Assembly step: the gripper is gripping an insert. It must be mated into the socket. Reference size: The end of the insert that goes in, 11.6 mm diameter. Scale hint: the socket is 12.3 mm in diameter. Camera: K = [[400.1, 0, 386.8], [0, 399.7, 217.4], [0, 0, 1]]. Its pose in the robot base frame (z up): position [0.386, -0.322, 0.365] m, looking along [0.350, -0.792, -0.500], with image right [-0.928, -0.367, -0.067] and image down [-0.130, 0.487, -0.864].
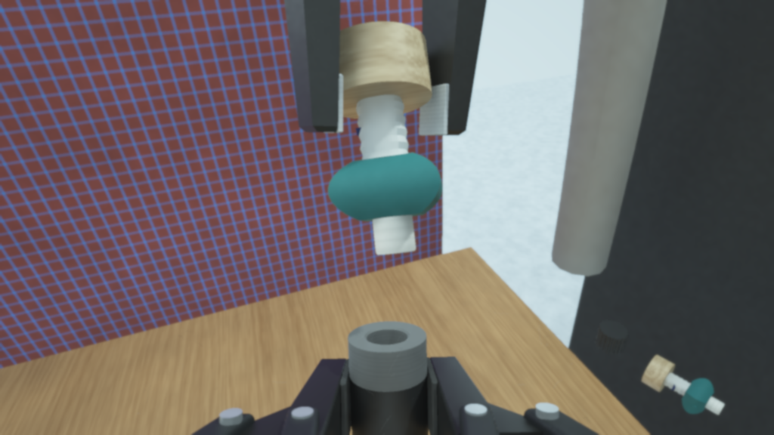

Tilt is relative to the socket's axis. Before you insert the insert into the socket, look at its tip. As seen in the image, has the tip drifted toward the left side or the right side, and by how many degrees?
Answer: The right side, 5 degrees
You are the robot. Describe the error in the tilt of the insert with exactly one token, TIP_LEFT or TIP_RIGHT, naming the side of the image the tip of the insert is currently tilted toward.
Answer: TIP_RIGHT
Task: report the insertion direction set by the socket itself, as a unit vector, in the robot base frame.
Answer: [-0.12, 0.39, -0.91]
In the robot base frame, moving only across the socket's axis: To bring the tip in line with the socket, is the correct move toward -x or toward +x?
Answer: +x
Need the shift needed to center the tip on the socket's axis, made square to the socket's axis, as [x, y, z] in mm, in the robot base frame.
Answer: [3.5, 0.5, -0.3]
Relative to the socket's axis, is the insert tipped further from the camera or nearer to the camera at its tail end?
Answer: further
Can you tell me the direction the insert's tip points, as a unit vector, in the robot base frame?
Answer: [-0.25, 0.48, -0.84]
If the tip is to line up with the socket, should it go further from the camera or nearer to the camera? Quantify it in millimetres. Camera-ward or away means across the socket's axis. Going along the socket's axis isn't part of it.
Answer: 1.0 mm further
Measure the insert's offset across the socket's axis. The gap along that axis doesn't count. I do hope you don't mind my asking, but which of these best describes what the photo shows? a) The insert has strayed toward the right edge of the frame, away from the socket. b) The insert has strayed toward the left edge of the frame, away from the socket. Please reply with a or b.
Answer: a
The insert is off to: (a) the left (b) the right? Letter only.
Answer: b
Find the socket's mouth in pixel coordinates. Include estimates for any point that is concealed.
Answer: (387, 335)
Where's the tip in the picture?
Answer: (396, 252)
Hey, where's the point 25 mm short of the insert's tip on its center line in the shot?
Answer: (386, 167)
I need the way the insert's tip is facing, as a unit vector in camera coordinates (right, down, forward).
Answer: [0.11, 0.99, -0.05]
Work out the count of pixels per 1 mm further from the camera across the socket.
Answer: 1.3
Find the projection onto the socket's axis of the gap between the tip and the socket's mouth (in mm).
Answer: 25.1
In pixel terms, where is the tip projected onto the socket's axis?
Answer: (384, 252)
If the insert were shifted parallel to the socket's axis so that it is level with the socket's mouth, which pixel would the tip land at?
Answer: (398, 336)
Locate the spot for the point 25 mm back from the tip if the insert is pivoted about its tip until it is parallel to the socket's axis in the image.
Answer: (393, 165)
